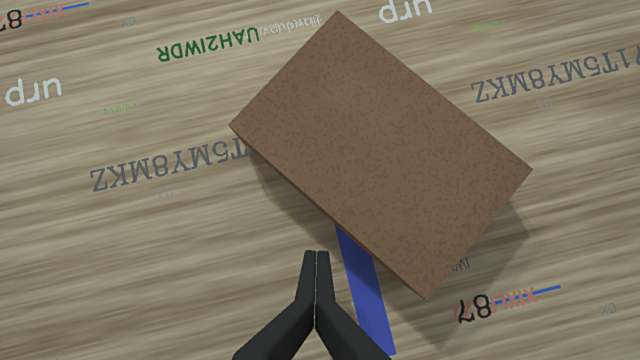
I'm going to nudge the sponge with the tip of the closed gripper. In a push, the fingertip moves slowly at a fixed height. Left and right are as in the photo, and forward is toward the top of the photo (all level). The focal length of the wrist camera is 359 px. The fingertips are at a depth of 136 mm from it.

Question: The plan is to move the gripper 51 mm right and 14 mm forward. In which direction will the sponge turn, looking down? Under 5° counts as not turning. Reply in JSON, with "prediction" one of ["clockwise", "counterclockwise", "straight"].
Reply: {"prediction": "counterclockwise"}
